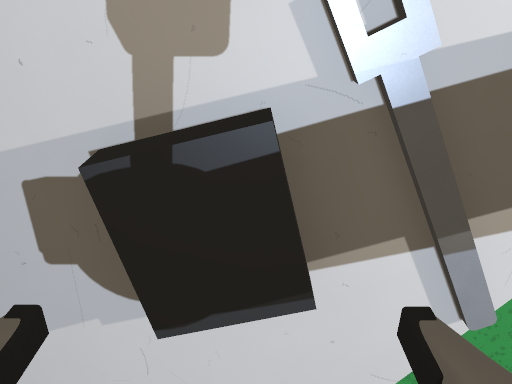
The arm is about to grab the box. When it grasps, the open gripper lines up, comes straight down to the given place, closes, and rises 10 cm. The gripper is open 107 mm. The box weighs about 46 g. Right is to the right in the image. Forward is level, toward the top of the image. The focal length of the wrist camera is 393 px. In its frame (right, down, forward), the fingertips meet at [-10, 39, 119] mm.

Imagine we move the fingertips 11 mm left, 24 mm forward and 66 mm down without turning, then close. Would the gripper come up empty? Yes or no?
No

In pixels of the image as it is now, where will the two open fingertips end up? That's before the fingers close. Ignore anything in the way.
[81, 167] and [330, 168]

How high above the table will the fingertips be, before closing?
16 mm
